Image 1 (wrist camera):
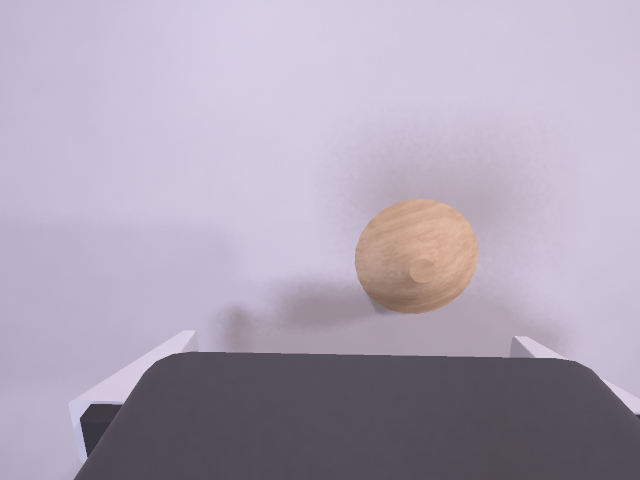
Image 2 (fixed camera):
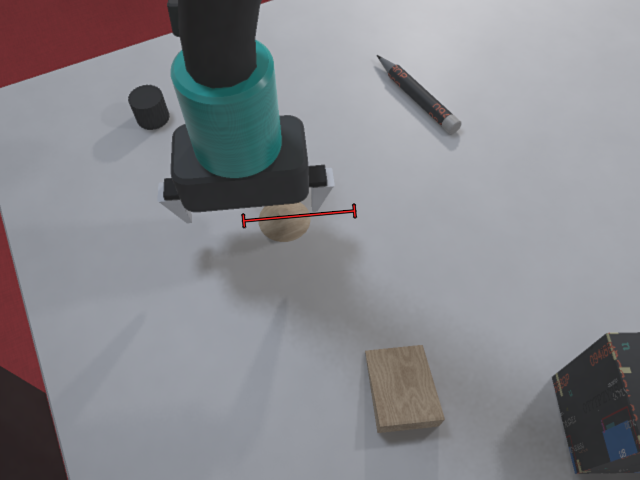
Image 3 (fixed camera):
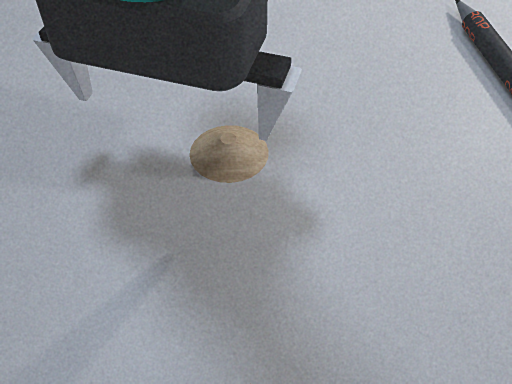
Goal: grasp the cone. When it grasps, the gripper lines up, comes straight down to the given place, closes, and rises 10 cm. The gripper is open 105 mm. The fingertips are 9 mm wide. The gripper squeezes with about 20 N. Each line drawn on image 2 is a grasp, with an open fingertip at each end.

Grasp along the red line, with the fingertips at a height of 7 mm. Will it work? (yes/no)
no

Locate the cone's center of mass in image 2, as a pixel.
(284, 217)
